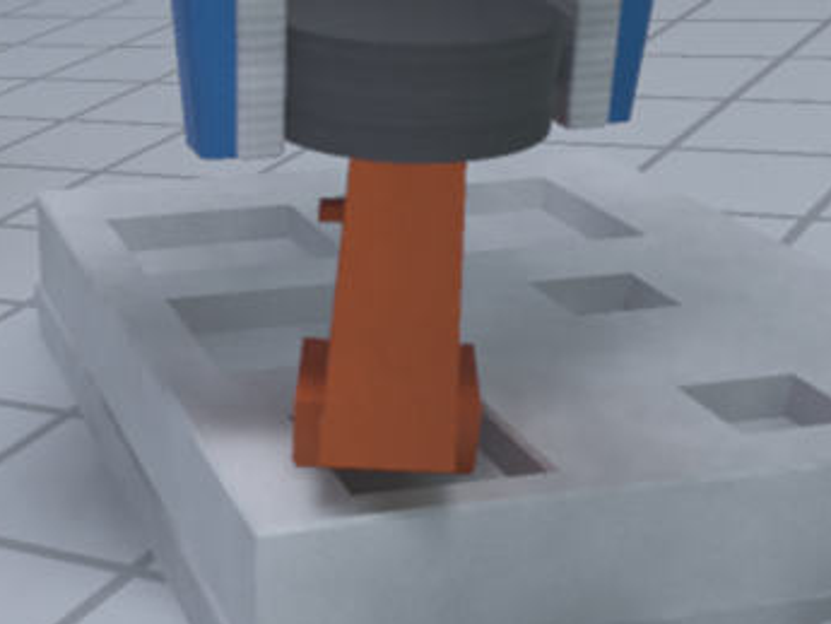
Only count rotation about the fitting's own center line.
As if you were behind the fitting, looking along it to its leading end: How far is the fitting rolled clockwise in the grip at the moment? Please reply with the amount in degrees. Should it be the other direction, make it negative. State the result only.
20
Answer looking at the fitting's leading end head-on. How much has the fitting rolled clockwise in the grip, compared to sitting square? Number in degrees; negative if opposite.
-20
